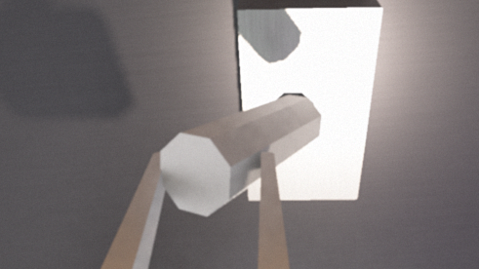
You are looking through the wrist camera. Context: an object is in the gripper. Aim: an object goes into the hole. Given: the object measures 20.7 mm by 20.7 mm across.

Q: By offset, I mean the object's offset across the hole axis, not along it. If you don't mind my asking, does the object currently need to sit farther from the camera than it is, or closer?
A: farther
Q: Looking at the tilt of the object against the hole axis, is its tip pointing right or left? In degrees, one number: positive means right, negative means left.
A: 22
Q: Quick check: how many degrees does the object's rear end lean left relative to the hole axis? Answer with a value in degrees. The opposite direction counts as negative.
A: 22
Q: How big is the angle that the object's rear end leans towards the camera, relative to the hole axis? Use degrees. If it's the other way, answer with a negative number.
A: 23
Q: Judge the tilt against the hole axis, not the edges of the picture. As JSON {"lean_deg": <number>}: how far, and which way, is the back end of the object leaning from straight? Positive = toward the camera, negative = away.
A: {"lean_deg": 23}
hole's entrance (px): [292, 111]
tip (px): [296, 121]
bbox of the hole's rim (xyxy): [270, 92, 314, 129]
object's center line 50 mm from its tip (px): [238, 152]
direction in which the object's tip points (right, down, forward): [0.40, -0.23, 0.89]
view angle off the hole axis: 31°
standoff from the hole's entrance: 39.1 mm
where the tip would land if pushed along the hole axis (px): [292, 77]
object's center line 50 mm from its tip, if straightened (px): [304, 207]
